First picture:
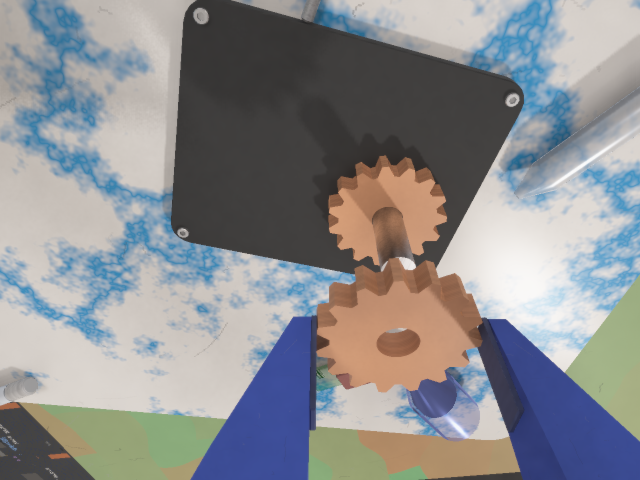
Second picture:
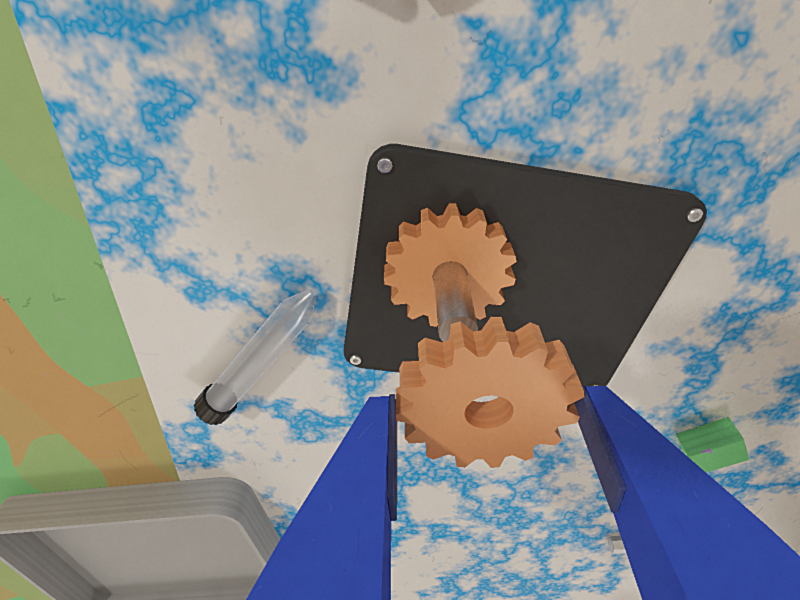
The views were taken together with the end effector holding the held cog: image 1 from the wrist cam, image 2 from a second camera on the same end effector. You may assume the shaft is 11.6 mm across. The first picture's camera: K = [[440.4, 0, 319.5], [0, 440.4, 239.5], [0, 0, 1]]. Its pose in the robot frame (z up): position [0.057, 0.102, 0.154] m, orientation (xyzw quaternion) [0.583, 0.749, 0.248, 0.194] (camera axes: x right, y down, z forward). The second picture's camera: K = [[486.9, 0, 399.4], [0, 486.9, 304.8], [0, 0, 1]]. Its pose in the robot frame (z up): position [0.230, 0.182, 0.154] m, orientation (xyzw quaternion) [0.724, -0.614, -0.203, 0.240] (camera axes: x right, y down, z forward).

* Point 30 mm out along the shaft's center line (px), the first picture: (413, 342)
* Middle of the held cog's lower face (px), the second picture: (483, 385)

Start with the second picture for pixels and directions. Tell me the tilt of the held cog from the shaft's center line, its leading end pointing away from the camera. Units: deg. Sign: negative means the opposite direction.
0

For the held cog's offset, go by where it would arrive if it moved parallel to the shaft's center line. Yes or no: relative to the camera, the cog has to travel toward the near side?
Yes

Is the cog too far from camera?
Yes
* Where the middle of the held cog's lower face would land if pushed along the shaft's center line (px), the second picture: (473, 332)
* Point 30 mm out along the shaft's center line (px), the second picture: (470, 410)
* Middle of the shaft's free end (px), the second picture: (458, 331)
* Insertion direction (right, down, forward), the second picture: [0.00, -0.60, 0.80]
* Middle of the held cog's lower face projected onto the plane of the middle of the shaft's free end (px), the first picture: (385, 269)
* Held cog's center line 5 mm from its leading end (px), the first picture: (396, 332)
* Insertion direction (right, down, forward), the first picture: [0.00, -0.60, 0.80]
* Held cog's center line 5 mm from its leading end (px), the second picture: (486, 400)
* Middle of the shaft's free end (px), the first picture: (398, 270)
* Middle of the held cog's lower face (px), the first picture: (394, 318)
